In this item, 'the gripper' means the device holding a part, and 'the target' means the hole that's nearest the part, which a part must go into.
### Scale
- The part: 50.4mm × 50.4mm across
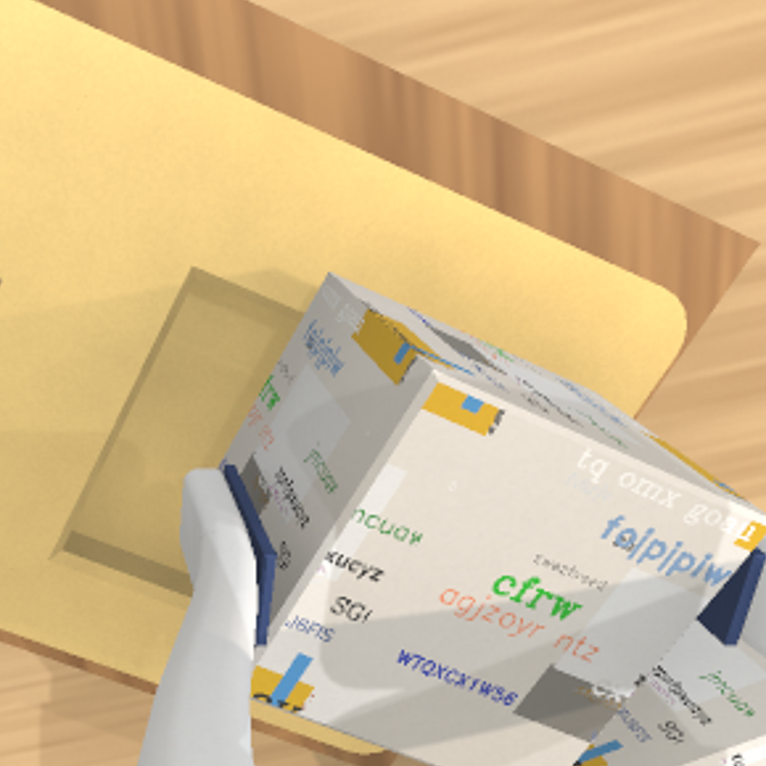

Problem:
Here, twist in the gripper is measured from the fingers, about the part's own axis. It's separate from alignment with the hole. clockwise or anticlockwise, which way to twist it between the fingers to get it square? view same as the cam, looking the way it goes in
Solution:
anticlockwise
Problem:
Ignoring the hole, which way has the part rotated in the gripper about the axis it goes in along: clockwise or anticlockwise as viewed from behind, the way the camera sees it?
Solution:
clockwise
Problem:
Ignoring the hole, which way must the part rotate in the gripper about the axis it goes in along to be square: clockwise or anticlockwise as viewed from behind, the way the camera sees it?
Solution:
anticlockwise
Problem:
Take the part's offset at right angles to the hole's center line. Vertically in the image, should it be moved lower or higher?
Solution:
Lower
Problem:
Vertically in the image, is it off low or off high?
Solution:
High
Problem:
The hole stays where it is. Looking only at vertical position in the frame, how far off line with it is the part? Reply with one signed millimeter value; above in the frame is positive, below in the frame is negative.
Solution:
+6.9 mm
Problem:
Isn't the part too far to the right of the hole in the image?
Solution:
Yes
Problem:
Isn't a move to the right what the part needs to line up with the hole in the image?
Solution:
No
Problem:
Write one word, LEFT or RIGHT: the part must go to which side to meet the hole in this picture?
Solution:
LEFT
